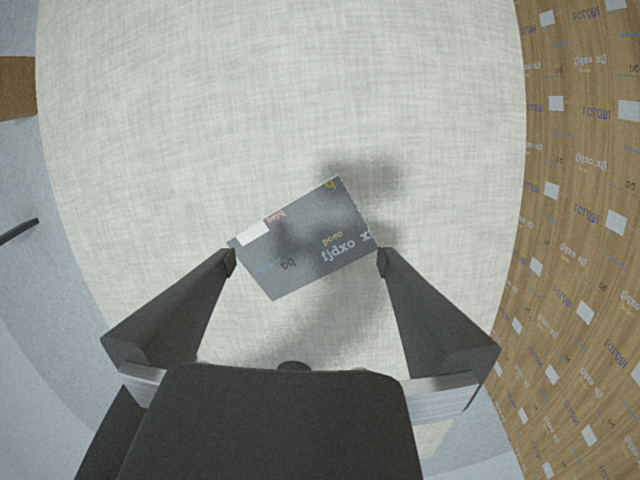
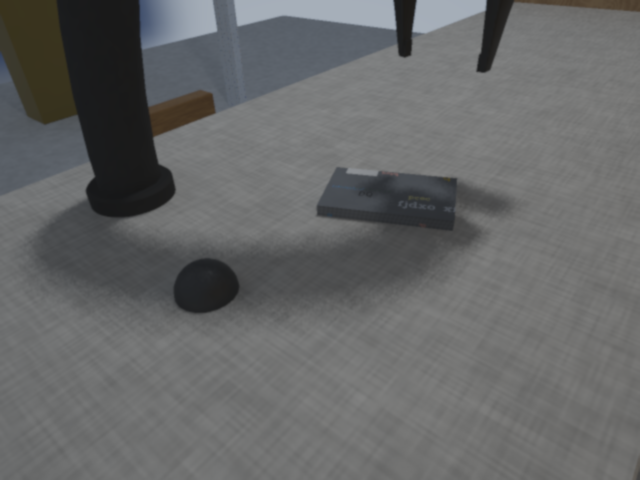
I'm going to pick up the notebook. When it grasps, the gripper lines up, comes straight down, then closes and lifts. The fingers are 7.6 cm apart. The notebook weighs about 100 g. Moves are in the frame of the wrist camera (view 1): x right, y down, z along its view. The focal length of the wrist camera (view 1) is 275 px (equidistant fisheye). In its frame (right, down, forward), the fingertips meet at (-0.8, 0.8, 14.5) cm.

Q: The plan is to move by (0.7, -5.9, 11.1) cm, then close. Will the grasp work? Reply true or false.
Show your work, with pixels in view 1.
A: Open fingertips: (279, 187) and (359, 186)
Their height above the table: 0.4 cm
Way in: clear.
The fingers overlap it by 0.7 cm from their tips.
They meet a corner or a slope.
That's too steep for friction to hold.
Answer: false
